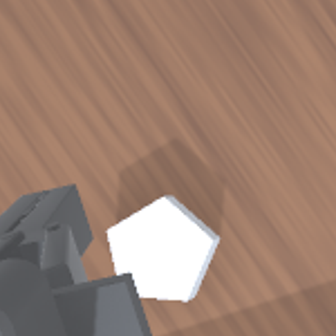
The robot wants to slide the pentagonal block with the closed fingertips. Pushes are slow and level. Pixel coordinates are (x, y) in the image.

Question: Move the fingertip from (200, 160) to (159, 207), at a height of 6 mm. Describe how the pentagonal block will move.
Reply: It slides, and turns counterclockwise by about 30° (seen from above).
